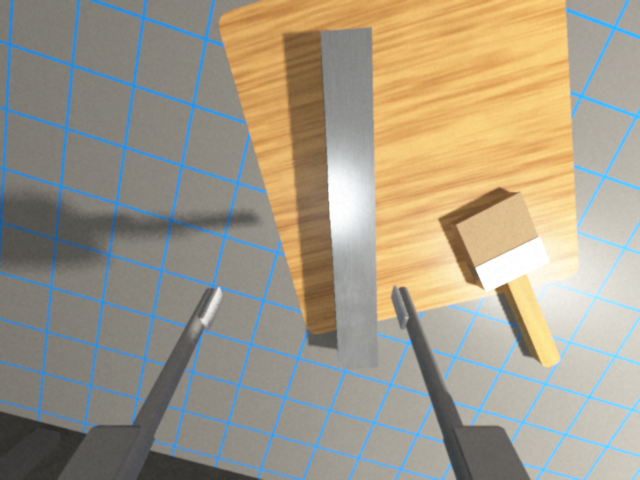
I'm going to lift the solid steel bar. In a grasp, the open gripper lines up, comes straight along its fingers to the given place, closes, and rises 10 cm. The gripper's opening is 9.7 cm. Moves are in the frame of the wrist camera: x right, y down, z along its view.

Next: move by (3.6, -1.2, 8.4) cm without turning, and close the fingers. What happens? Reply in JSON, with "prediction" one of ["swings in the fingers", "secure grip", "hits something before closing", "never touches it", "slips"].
{"prediction": "swings in the fingers"}

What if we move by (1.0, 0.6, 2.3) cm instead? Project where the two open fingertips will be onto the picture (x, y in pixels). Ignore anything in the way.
(250, 293) and (394, 292)

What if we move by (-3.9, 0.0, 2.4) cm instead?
(179, 284) and (322, 283)
